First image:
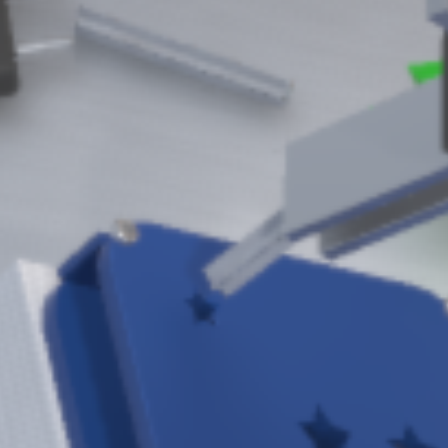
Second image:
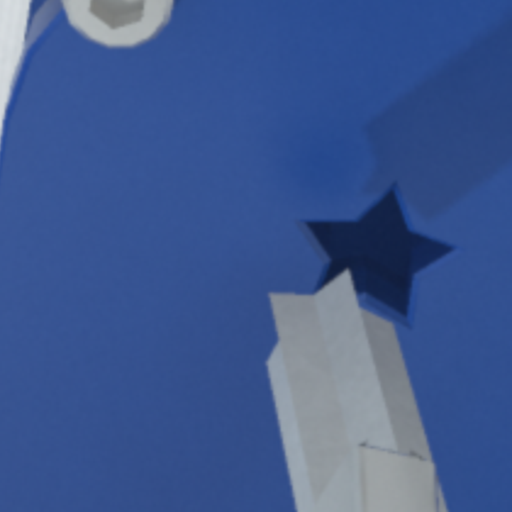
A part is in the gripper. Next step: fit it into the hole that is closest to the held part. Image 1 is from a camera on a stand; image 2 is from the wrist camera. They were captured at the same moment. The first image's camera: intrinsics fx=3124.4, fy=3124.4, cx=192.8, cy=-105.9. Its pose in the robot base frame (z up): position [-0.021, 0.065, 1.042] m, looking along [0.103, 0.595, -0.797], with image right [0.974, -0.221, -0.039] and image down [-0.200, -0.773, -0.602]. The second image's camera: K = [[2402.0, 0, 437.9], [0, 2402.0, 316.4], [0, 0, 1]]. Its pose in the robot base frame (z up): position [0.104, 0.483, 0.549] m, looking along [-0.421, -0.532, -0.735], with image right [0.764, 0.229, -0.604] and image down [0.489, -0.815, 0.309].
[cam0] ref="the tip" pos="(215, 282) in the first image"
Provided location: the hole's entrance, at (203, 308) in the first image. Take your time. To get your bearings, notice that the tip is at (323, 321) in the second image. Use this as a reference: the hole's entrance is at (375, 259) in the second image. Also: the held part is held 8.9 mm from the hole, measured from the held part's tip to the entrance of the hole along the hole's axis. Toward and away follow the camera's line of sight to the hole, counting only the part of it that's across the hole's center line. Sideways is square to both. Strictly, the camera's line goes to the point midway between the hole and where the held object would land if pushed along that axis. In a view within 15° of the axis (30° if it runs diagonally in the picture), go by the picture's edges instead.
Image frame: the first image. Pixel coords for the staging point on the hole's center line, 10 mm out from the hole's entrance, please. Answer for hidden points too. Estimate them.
(231, 284)

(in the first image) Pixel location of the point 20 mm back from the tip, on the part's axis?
(279, 232)

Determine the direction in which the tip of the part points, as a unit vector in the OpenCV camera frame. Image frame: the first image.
[-0.68, 0.59, 0.43]

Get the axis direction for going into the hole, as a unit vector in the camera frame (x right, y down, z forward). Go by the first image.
[-0.61, 0.59, 0.53]

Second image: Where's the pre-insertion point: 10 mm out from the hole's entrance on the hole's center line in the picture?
(379, 348)

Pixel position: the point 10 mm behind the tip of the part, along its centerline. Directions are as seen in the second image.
(346, 415)

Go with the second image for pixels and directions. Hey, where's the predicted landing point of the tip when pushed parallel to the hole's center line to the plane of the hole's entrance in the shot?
(322, 242)

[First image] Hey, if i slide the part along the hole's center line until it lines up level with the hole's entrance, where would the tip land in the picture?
(190, 303)

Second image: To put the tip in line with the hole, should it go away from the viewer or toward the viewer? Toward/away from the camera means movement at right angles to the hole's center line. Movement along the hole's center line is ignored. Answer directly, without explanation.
Away

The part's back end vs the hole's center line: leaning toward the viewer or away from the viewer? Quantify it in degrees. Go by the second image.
Toward, 1.1 degrees

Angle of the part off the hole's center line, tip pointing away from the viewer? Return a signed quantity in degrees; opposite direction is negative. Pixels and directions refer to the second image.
1.1

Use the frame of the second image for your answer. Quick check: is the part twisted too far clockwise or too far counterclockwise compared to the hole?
clockwise

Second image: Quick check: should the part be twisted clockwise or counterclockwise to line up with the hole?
counterclockwise

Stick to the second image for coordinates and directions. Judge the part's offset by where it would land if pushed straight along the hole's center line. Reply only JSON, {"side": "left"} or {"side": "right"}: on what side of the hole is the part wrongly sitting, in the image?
{"side": "left"}

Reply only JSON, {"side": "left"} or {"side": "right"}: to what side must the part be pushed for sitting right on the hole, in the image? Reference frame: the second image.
{"side": "right"}

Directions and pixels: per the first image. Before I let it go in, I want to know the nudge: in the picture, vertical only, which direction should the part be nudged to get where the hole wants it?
Down

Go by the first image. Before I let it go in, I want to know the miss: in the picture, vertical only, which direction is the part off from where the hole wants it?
Up
